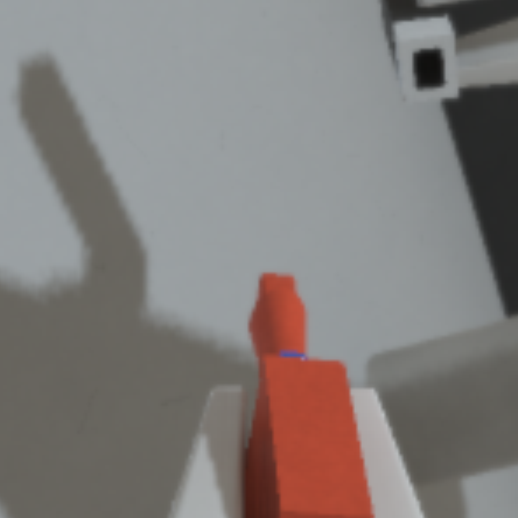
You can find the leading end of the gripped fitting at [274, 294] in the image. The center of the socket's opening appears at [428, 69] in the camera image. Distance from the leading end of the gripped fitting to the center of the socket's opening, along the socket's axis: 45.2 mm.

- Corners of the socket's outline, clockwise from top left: [412, 51], [441, 48], [444, 86], [416, 89]
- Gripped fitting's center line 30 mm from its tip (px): [300, 505]
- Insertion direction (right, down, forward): [-0.03, -0.50, 0.87]
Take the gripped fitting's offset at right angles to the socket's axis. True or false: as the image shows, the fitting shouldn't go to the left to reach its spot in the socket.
True
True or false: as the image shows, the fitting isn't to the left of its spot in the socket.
False
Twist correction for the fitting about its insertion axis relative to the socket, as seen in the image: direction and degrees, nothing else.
counterclockwise 16°
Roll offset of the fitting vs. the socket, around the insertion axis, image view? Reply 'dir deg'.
cw 16
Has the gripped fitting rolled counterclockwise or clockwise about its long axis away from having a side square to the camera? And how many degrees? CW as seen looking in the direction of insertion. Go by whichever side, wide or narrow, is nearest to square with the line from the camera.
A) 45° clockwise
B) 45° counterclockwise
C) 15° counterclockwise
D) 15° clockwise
D
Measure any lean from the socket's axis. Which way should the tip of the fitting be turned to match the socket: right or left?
Right
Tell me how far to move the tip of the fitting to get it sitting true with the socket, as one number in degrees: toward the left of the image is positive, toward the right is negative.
-2°
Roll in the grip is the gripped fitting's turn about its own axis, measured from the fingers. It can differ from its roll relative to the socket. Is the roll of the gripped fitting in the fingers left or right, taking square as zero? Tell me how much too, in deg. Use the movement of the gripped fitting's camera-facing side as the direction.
Right, 8°
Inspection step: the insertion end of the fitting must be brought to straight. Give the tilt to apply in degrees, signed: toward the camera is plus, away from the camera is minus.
2°
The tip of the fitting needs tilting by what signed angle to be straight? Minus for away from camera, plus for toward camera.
+2°
